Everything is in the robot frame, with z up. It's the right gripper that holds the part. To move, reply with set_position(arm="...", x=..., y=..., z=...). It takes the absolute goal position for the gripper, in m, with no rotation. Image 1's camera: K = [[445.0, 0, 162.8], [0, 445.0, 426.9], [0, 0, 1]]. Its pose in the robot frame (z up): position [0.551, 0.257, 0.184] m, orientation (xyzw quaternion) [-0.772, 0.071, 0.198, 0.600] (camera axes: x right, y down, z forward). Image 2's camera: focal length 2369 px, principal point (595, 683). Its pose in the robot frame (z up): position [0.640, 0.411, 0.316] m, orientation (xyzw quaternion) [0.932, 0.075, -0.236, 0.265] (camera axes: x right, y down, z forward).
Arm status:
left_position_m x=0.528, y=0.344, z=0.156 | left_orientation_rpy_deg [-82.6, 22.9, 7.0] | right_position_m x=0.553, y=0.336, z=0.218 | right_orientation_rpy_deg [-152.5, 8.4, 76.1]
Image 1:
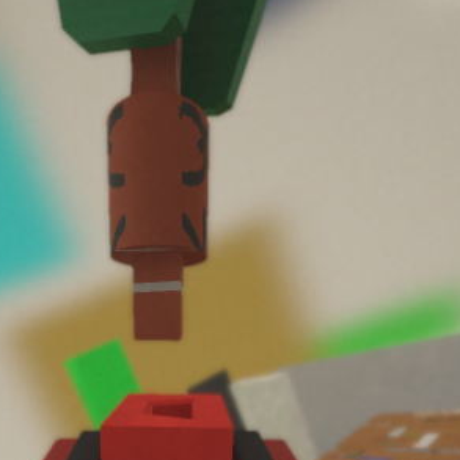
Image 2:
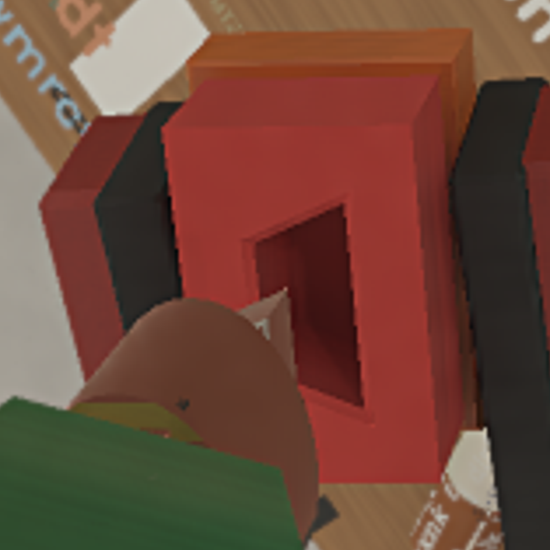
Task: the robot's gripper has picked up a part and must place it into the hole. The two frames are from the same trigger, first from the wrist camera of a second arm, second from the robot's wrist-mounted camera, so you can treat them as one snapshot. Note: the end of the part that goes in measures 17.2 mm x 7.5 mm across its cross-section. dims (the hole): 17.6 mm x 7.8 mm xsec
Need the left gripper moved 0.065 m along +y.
set_position(arm="left", x=0.528, y=0.409, z=0.156)
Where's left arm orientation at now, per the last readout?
[-82.6, 22.9, 7.0]
